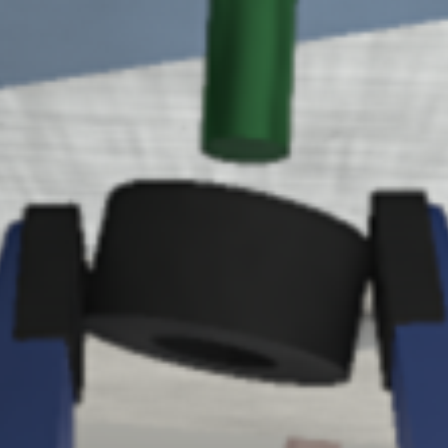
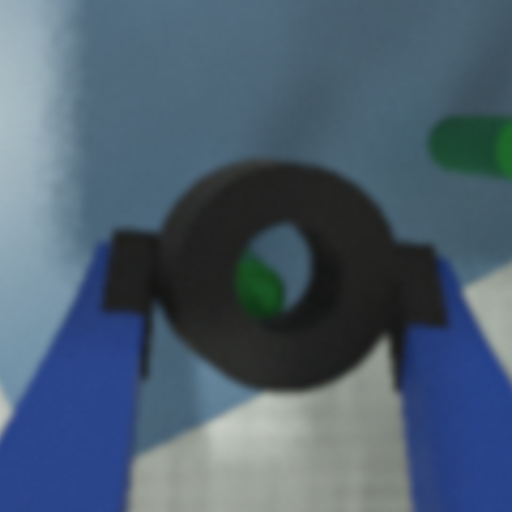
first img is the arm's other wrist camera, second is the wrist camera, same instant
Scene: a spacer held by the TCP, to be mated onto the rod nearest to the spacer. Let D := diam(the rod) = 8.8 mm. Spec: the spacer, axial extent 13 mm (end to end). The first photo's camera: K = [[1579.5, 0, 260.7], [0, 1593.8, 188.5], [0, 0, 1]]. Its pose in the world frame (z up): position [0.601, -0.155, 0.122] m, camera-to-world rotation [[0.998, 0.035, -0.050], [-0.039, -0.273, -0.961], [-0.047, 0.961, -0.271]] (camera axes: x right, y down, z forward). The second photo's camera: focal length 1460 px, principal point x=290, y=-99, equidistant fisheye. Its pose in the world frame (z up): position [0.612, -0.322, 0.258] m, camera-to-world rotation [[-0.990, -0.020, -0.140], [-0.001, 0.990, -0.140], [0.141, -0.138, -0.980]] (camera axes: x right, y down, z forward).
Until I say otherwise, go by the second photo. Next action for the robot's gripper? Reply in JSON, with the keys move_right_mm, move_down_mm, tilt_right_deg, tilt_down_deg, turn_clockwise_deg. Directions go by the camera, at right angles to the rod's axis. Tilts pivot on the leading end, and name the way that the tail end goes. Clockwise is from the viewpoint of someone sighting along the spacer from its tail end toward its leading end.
{"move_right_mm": -0.3, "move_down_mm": 4.3, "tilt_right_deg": -8, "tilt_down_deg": 0, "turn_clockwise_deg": 0}
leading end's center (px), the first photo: x=240, y=222
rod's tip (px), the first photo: x=245, y=151
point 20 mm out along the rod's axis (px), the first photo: x=234, y=361
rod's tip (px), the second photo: x=251, y=296
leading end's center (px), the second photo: x=260, y=267
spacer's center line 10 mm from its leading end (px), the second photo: x=283, y=276
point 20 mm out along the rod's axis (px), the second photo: x=272, y=319
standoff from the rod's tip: 6 mm
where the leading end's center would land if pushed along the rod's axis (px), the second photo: x=254, y=262
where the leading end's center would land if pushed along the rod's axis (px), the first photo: x=243, y=164
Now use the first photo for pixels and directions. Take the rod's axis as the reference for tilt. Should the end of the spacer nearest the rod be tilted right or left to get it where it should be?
left
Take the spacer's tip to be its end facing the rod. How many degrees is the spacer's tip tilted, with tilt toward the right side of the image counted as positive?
8.4°
